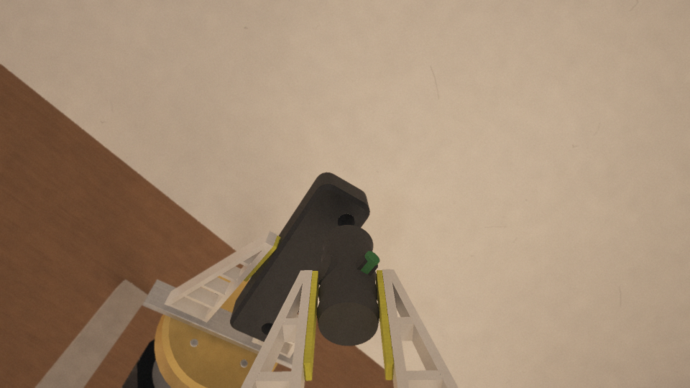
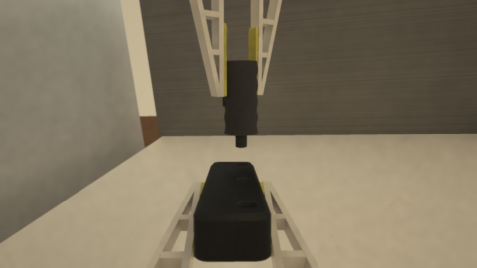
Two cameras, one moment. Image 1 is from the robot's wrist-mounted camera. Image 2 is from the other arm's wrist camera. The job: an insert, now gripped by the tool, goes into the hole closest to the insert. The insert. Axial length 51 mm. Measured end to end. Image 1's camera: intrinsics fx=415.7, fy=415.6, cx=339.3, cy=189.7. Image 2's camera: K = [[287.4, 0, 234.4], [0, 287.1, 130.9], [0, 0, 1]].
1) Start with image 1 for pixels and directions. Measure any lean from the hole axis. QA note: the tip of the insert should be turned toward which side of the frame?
Left

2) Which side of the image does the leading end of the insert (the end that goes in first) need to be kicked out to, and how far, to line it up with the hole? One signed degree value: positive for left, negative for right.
4°

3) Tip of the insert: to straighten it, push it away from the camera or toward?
Away

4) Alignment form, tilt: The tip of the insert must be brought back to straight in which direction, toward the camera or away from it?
The tip must be brought back 4° away from the camera.
